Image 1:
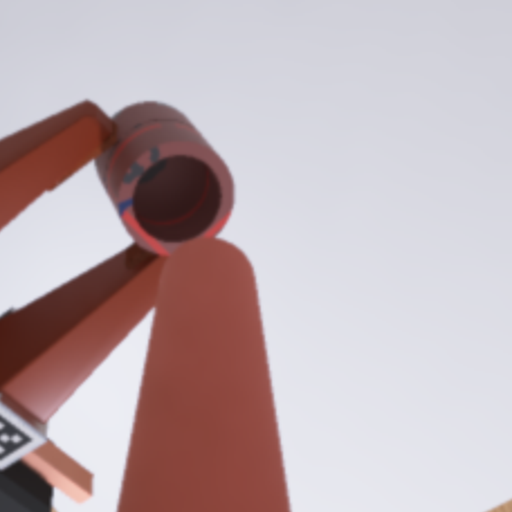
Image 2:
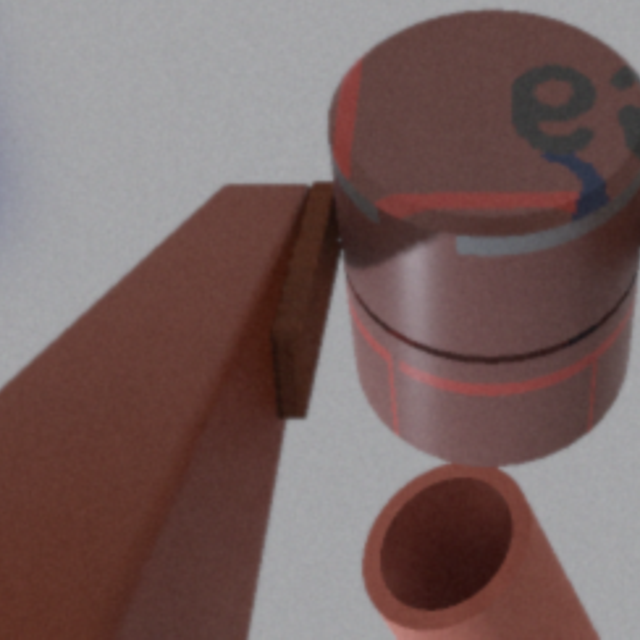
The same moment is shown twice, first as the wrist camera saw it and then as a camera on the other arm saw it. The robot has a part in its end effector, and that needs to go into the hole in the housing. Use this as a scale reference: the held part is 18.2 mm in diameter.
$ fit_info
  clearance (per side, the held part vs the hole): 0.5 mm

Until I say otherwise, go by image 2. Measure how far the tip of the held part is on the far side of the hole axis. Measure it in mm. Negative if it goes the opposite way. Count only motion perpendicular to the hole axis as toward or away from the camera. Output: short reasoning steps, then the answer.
Image 2: tip at (445, 540), hole at (493, 341)
Image 1: tip at (208, 284), hole at (177, 200)
Let g be the gap along the axis, d the offset away from image 2's camera, and s the offset to the right in image 2
s ≈ -5.0 mm
In image 2 it looks 19.4 mm out along the axis: 0.59 g - 0.81 d - 0.03 s = 19.4
In image 1 it looks -4.0 mm across the axis (right is positive): 0.99 d - 0.11 s = -4.0
Solving: g = 26.3 mm, d = -4.6 mm
Answer: -4.6

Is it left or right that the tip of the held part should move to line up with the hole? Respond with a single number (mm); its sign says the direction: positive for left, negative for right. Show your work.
Tip at (445, 540), hole at (493, 341)
Gap along the axis ≈ 26.3 mm
Pushed straight in, it lands at (437, 388)
Its miss has a component of 56.6 px left
Scale that way ≈ 11.22 px/mm
Offset = 56.6 / 11.22 = 5.0 mm
Answer: -5.0

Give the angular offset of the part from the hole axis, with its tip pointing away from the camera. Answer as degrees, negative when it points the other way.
+6

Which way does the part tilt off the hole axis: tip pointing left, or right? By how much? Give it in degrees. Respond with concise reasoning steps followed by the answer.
Tip at (445, 540)
10 mm back along its center line: (477, 593)
If it were straight, that would be at (448, 588)
The difference has a component of 29.4 px right
At about 9.45 px/mm, that's 29.4 / 9.45 = 3.1 mm
Its back end leans asin(3.1 / 10) = 18° that way, so its tip points left
Answer: 18° left

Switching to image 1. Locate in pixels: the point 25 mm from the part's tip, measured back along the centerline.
(207, 323)

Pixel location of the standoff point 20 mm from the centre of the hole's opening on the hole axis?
(202, 237)

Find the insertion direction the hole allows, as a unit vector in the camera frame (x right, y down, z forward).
[-0.28, -0.52, 0.81]

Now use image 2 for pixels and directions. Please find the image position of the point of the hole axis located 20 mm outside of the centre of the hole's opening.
(493, 462)

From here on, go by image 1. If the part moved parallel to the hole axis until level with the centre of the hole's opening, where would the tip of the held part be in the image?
(175, 231)
